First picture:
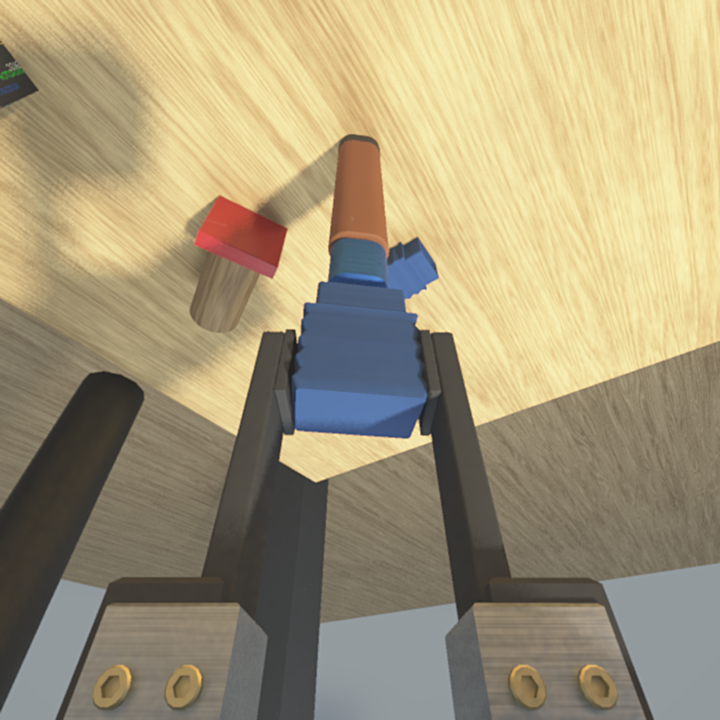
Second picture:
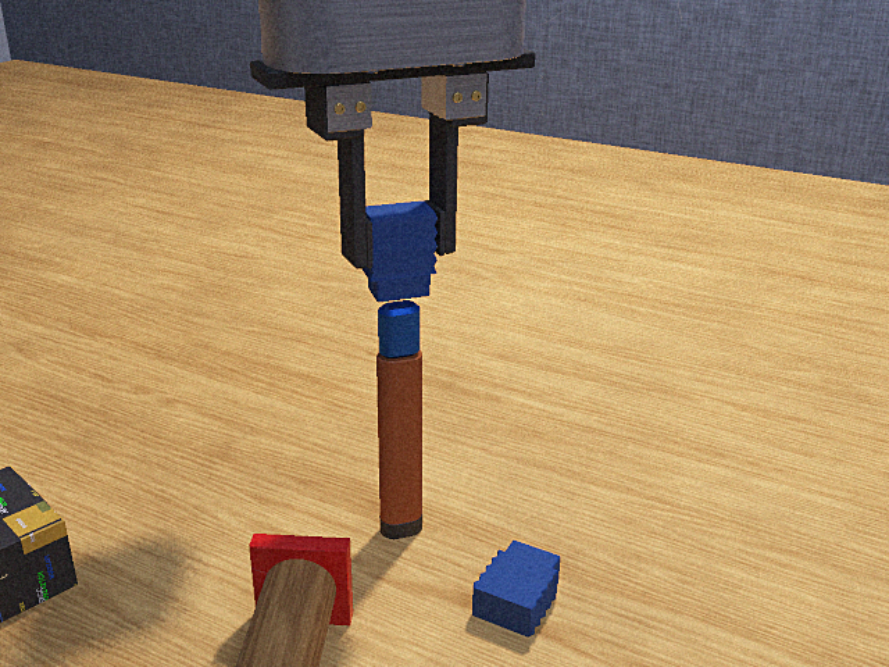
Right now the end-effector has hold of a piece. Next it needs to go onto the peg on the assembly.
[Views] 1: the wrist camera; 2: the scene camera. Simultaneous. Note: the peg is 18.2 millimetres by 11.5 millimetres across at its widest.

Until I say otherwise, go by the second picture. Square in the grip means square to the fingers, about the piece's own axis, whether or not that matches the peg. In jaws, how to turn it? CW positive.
-7.0°
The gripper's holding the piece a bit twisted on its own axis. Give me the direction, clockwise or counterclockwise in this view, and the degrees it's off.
Clockwise, 7.0°
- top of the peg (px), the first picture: [358, 295]
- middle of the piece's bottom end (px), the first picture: [357, 308]
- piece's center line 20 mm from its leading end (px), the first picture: [357, 361]
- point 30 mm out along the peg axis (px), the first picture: [357, 373]
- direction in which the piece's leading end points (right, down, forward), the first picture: [0.00, -0.72, 0.69]
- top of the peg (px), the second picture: [398, 304]
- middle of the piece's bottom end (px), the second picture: [398, 291]
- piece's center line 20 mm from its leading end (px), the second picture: [398, 246]
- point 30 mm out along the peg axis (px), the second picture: [398, 237]
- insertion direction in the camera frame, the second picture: [-0.01, 0.89, 0.45]
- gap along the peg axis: 6.0 mm
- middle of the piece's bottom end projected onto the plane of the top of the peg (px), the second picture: [398, 304]
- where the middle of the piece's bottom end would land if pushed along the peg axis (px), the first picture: [358, 295]
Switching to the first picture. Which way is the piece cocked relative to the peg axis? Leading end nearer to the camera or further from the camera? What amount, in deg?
0.0 deg
